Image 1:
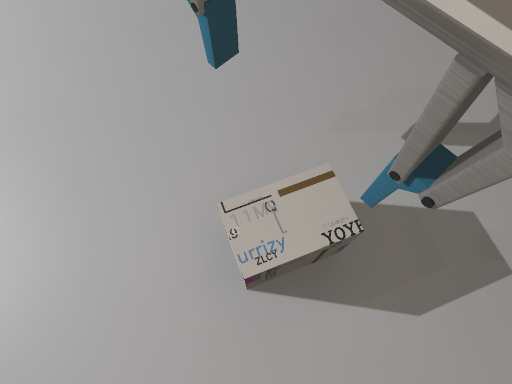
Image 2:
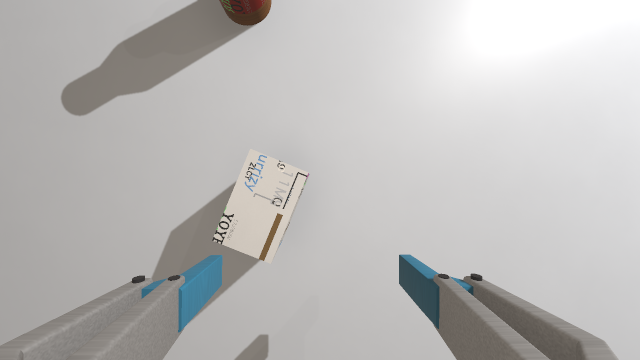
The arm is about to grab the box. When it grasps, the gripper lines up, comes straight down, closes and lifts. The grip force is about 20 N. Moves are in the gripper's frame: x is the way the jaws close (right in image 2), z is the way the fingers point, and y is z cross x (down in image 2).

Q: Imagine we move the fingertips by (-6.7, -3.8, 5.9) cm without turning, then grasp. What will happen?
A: A finger hits the box on the way in.
